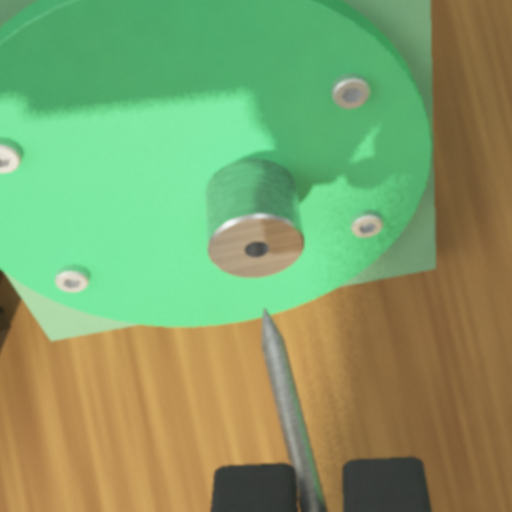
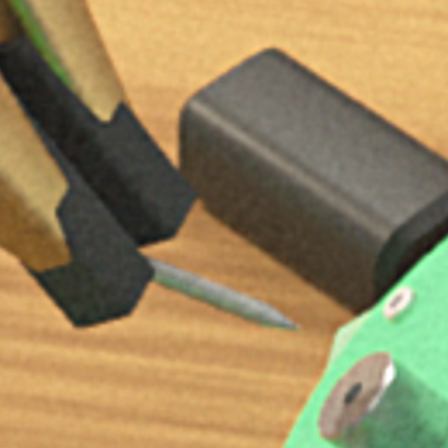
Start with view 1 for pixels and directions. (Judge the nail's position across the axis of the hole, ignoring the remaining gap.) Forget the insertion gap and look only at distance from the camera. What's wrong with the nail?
Too close to the camera.
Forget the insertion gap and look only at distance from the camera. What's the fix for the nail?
Move it away from the camera.
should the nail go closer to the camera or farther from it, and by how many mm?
farther from the camera, 3.4 mm
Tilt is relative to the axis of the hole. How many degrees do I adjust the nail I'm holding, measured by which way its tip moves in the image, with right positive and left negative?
8°
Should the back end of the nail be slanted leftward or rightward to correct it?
It should be slanted leftward.
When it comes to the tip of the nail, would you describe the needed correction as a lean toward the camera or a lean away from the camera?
Away
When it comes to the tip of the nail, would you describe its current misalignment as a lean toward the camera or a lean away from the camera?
Toward
